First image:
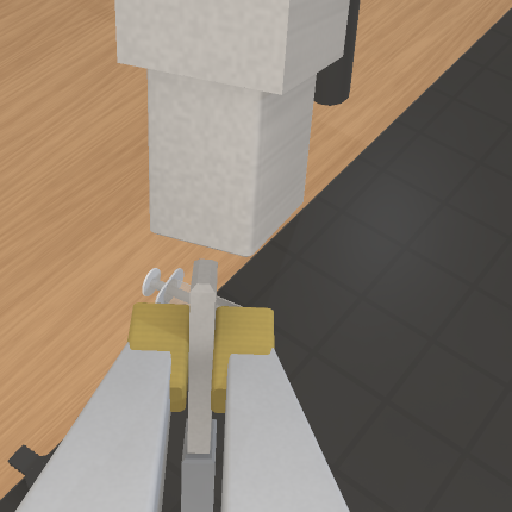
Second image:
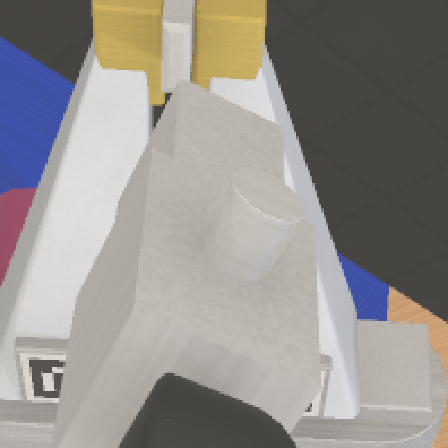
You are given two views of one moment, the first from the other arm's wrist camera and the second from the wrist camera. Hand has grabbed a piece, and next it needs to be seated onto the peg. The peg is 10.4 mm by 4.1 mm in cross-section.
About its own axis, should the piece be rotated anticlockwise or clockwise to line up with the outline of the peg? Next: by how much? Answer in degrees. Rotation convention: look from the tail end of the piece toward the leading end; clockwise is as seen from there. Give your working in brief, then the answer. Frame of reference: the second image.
Across its leading end, its midline runs from [146, 143] to [250, 191]
Matched to the peg, that would run from [142, 163] to [256, 172]
So it's rolled about 24° clockwise
So: anticlockwise, 24 degrees
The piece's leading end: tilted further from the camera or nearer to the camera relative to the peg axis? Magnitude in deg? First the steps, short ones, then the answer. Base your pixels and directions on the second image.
If it were straight, the piece would be seen about 30° from end-on
It's seen about 30° from end-on
Its tail end leans 30 - 30 = 0°
So: 0 degrees
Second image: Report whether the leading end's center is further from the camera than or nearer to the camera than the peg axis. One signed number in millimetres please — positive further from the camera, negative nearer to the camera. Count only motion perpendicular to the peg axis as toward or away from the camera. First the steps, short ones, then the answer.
The second image: leading end at [199, 167], peg at [175, 62]
The first image: leading end at [231, 216], peg at [204, 271]
Let g be the gap along the axis, d the offset away from the second image's camera, and s the offset to the right in the second image
s ≈ 4.5 mm
In the second image it looks 13.2 mm out along the axis: 0.44 g + 0.9 d - 0.02 s = 13.2
In the first image it looks 8.3 mm out along the axis: 0.87 g - 0.49 d - 0.05 s = 8.3
Solving: g = 14.2 mm, d = 7.8 mm
So: 7.8
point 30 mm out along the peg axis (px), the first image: [209, 93]
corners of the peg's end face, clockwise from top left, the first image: [199, 259], [211, 259], [209, 284], [196, 283]
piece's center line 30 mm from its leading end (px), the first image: [241, 2]
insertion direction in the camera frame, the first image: [-0.09, 0.85, 0.51]
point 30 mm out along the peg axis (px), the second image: [164, 172]
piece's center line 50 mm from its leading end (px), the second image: [183, 398]
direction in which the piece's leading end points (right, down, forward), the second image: [-0.04, -0.72, 0.70]
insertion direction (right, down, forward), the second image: [-0.04, -0.72, 0.70]
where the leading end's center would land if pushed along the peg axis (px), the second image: [202, 117]
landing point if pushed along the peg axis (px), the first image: [227, 297]
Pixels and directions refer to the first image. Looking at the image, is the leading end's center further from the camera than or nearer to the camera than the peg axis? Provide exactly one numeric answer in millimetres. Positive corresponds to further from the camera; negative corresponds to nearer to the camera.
-8.1
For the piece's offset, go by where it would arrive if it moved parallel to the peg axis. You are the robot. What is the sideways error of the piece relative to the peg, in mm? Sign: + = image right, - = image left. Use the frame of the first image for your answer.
+3.9 mm
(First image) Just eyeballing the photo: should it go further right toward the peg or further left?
It should go further left.
